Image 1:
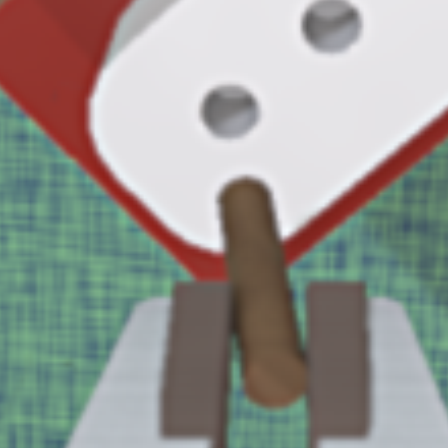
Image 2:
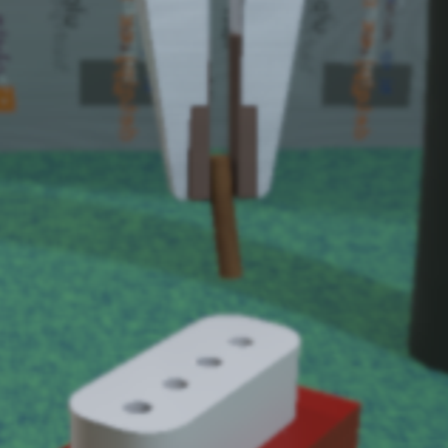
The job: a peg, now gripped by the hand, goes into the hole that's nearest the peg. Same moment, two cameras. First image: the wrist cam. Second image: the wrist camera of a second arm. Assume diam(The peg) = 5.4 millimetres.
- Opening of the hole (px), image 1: (229, 113)
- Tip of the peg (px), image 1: (245, 200)
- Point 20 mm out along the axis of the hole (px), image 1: (220, 191)
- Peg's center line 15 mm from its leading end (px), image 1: (260, 290)
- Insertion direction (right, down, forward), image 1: [0.00, -0.34, 0.94]
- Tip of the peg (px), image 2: (231, 276)
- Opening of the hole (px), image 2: (240, 341)
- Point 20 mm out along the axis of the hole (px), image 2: (244, 260)
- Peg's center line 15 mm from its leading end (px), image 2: (223, 212)
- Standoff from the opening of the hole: 15.1 mm
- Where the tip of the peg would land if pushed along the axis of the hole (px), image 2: (228, 336)
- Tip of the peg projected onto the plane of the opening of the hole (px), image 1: (249, 140)
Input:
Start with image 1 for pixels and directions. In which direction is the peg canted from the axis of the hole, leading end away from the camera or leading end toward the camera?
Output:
Toward
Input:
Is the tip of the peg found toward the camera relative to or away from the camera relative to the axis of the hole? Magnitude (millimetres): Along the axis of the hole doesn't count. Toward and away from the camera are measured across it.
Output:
2.8 mm away
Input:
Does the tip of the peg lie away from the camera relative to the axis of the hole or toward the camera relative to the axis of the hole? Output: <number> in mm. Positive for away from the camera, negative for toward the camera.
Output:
2.8
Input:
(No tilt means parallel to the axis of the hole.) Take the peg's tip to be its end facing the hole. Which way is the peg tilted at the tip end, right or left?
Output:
Left
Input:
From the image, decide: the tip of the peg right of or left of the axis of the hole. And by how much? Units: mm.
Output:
2.3 mm right
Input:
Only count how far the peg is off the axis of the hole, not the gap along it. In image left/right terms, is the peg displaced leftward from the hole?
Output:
No
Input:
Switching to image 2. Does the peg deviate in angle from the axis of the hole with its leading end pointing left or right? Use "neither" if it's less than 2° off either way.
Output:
Right
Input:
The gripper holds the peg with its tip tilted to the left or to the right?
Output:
The tip is tilted to the right.
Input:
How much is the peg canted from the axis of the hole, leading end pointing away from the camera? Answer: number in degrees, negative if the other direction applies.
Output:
-5
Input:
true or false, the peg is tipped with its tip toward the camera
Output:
true
